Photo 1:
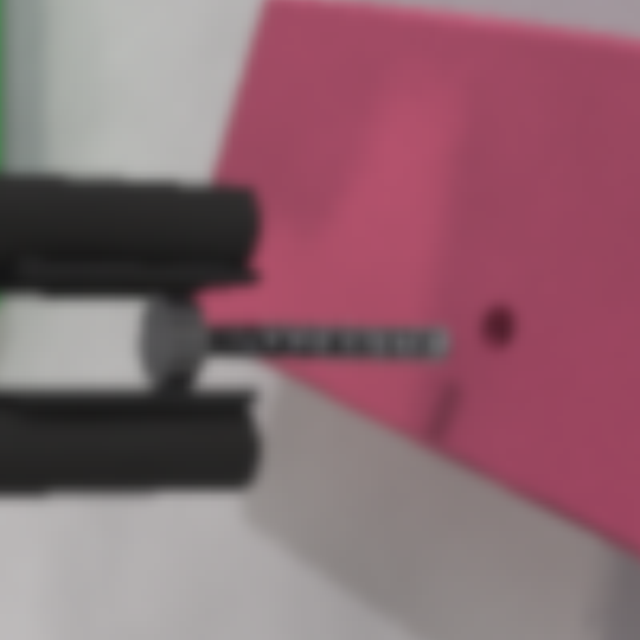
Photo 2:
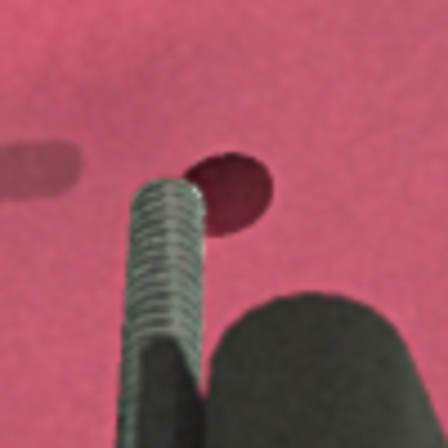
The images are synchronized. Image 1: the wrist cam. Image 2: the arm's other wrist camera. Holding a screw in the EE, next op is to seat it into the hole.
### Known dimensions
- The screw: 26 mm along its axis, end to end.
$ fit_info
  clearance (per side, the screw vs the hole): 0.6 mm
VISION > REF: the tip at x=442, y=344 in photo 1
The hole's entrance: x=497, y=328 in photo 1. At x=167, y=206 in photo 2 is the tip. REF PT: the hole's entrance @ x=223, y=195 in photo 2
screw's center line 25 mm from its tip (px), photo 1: x=163, y=340
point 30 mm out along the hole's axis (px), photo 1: x=194, y=256
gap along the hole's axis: 3 mm
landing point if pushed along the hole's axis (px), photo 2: x=154, y=156
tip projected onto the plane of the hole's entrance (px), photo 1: x=469, y=350
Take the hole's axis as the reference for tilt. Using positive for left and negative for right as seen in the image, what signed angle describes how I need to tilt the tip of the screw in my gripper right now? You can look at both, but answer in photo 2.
9.7°
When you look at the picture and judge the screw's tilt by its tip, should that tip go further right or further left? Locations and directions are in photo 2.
The tip should go further left.
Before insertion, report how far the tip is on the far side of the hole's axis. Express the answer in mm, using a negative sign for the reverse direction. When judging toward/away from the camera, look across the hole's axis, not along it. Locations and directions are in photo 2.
-3
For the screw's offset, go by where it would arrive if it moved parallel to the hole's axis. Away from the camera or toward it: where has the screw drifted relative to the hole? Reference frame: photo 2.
Toward it
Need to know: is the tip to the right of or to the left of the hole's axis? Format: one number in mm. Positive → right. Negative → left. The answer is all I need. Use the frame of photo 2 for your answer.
-2
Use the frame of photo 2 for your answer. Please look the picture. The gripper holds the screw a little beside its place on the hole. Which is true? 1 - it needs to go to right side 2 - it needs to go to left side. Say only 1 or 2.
1
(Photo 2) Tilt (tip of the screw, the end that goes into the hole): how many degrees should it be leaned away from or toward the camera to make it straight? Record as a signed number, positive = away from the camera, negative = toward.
-8.0°
